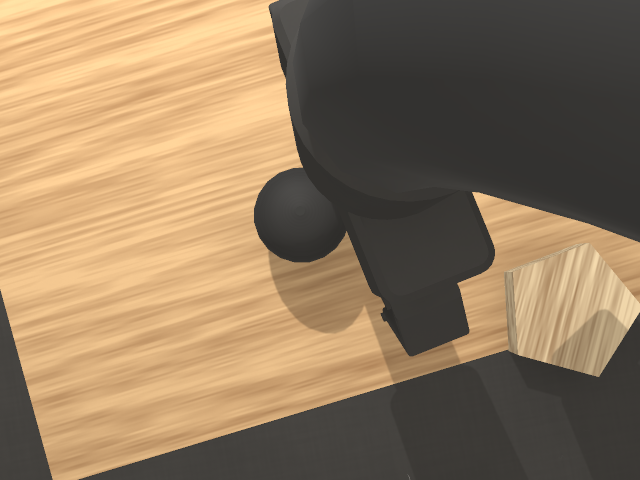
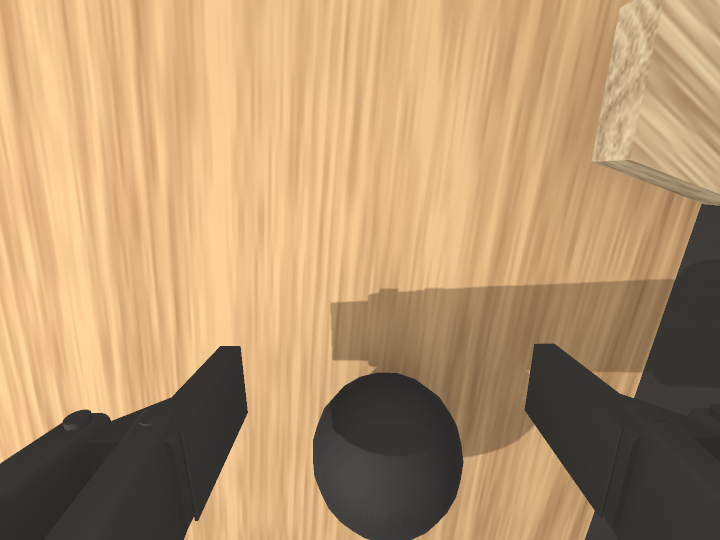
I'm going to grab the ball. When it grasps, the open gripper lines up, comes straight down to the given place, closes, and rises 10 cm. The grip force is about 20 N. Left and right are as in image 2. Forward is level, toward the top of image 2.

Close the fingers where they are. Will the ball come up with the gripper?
No
